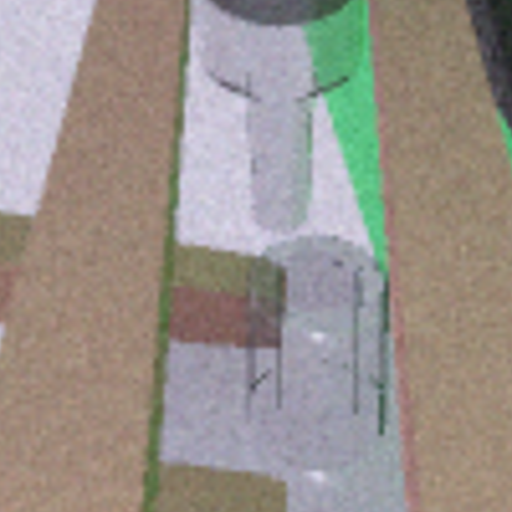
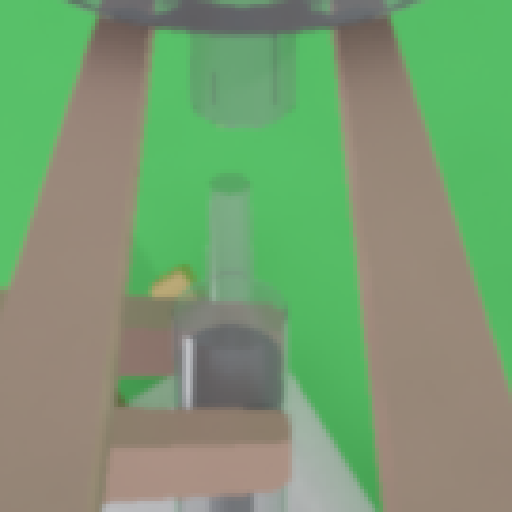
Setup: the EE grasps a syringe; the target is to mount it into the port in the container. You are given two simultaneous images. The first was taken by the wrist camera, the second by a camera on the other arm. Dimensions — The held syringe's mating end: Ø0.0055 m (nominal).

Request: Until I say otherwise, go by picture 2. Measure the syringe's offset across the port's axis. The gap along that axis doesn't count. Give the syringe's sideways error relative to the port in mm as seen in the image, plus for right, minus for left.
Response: -1.5 mm
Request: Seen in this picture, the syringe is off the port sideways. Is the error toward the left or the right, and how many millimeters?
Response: Toward the left, 1.5 mm
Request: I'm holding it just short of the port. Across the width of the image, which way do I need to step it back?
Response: To the right.
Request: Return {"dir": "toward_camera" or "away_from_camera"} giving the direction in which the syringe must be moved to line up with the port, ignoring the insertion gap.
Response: {"dir": "away_from_camera"}
